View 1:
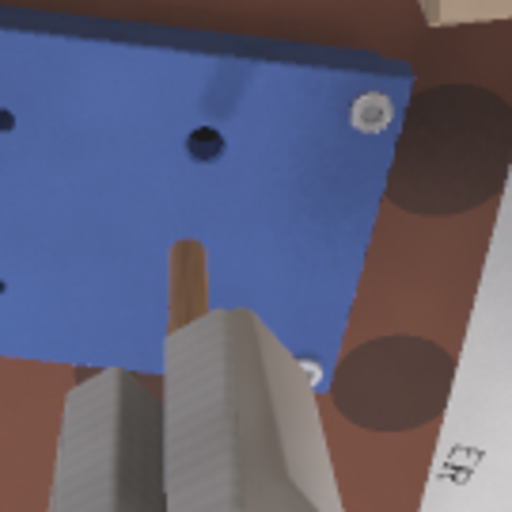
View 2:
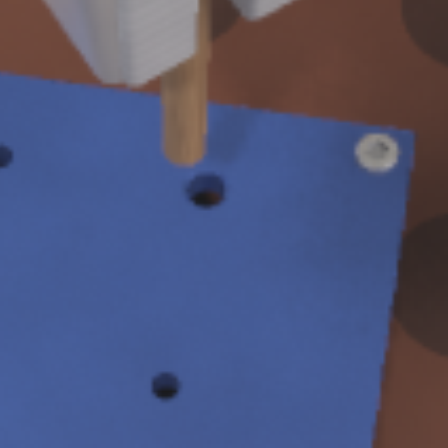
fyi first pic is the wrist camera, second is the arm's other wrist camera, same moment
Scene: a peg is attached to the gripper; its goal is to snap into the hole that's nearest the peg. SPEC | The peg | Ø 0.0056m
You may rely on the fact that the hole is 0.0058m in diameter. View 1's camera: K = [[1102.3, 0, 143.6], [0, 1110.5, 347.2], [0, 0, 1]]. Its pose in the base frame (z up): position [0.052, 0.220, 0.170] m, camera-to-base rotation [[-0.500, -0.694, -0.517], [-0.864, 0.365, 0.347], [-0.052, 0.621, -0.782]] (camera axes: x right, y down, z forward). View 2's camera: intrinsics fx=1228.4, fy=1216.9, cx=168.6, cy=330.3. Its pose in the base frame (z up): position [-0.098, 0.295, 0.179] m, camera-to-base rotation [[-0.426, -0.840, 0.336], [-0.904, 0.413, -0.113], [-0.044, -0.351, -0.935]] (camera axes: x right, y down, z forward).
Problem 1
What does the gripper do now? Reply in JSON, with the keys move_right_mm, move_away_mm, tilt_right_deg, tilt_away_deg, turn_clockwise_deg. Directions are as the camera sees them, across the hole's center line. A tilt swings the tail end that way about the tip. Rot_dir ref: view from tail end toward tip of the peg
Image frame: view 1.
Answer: {"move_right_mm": 2.1, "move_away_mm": -5.7, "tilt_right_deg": -2, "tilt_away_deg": 1, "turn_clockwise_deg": 0}
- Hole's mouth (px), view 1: [204, 145]
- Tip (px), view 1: [187, 255]
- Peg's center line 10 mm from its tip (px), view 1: [188, 294]
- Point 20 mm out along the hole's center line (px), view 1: [203, 212]
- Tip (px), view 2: [184, 147]
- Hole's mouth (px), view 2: [206, 187]
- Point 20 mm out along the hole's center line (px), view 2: [203, 120]
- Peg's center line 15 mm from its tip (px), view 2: [184, 84]
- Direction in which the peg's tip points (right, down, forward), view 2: [0.01, 0.37, 0.93]
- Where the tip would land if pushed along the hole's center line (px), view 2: [189, 221]
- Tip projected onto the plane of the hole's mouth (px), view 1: [190, 177]
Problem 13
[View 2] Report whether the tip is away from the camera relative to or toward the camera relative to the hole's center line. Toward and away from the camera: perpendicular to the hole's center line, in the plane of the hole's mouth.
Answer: Toward
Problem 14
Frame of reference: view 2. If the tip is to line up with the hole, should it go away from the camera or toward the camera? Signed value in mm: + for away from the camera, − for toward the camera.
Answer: +5
